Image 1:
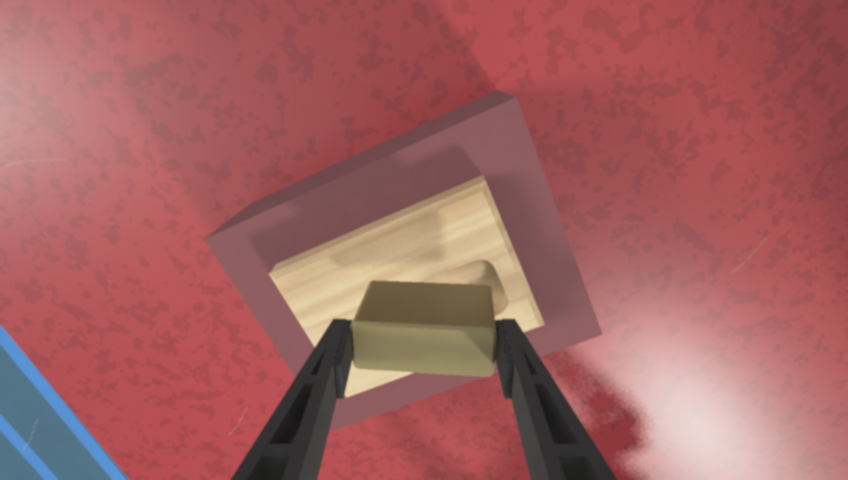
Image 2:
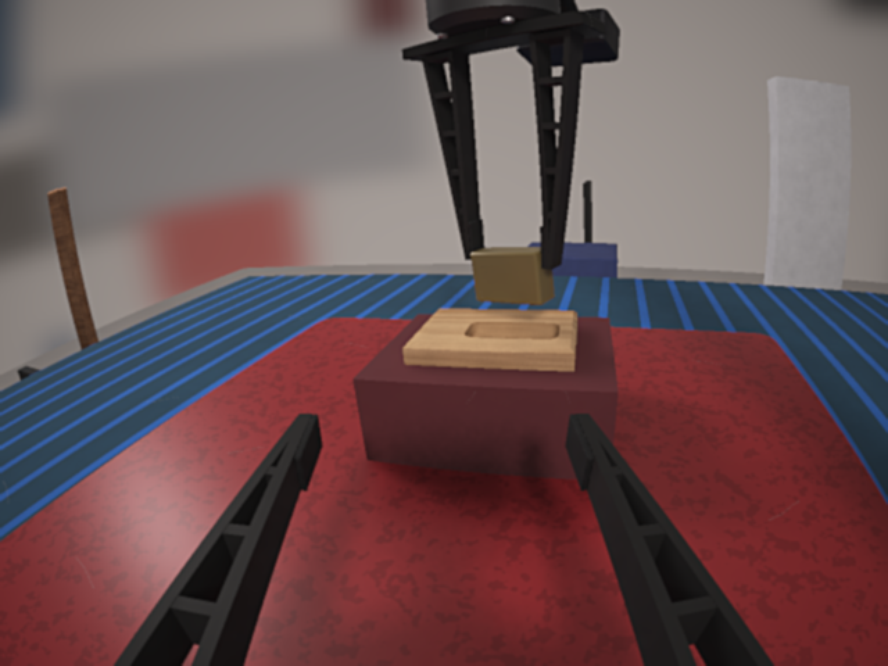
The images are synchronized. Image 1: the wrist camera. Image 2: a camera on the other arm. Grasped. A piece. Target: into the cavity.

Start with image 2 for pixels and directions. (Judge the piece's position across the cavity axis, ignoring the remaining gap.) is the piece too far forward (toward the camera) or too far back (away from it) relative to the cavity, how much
too far back, 8.6 mm

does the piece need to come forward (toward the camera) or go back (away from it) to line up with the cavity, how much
forward, 8.6 mm

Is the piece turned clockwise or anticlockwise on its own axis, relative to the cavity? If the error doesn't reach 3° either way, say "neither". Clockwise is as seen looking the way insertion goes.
clockwise

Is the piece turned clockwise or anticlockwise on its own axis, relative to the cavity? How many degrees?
24.3° clockwise

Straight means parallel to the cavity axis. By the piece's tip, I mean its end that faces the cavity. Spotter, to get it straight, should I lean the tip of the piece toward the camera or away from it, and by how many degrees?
Away from the camera, 1.6°

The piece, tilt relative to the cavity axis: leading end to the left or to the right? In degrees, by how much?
4.2° right

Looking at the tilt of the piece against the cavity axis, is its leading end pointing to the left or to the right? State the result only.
right

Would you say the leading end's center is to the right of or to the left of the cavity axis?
right

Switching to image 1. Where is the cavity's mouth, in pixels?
(439, 306)

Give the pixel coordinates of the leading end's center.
(429, 303)

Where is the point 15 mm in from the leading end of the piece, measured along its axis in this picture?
(425, 330)

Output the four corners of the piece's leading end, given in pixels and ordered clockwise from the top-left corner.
(371, 281), (489, 286), (487, 324), (372, 319)

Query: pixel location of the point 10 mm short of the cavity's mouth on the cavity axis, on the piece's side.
(440, 322)

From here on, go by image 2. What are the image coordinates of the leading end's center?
(515, 299)

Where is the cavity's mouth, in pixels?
(512, 329)

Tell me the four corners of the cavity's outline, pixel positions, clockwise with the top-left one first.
(472, 321), (560, 323), (558, 339), (461, 337)

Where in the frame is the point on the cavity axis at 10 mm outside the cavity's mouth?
(512, 309)

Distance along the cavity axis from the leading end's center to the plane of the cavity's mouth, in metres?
0.0123 m

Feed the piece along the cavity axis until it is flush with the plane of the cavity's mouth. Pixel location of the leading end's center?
(515, 323)

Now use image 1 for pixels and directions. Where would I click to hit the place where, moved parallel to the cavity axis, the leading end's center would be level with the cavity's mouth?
(429, 284)

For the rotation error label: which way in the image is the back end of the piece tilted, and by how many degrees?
Left, 4.4°

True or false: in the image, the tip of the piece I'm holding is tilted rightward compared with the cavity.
True
